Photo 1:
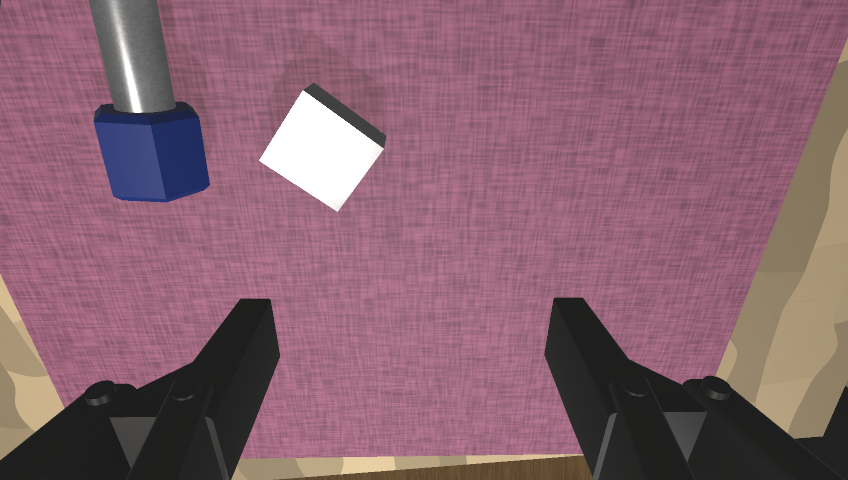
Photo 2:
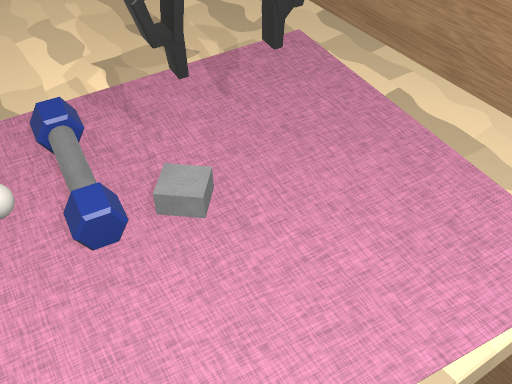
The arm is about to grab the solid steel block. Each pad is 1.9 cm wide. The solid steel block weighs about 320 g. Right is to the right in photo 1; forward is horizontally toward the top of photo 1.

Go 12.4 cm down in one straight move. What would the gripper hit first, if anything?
The solid steel block
